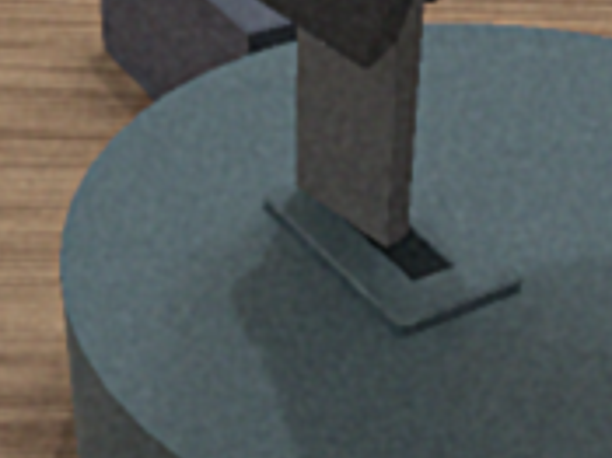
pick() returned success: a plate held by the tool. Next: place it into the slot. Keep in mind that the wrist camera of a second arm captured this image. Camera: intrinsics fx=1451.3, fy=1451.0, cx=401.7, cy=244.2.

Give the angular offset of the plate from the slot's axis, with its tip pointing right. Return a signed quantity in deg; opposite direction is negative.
0
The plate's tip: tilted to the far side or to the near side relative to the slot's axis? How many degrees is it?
far side, 2 deg
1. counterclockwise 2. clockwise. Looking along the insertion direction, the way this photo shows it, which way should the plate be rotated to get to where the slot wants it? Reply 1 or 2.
2
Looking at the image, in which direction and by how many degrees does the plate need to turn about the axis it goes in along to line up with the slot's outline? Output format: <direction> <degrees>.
clockwise 9
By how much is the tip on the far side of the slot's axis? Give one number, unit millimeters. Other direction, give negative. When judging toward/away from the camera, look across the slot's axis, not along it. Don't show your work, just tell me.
3.9
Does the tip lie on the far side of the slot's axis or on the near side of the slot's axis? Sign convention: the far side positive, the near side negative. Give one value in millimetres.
3.9
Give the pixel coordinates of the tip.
x=350, y=210
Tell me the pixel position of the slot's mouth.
x=389, y=232
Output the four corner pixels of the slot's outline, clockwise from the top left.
x=326, y=201, x=366, y=188, x=454, y=264, x=413, y=280
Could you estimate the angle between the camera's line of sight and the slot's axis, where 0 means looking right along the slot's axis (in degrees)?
55 deg
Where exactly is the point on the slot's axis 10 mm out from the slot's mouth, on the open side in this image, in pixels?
x=393, y=166
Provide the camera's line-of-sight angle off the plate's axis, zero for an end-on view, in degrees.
54 deg
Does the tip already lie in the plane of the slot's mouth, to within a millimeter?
yes
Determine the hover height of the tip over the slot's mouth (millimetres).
0.4 mm
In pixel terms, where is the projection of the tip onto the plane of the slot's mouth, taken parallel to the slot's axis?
x=350, y=213
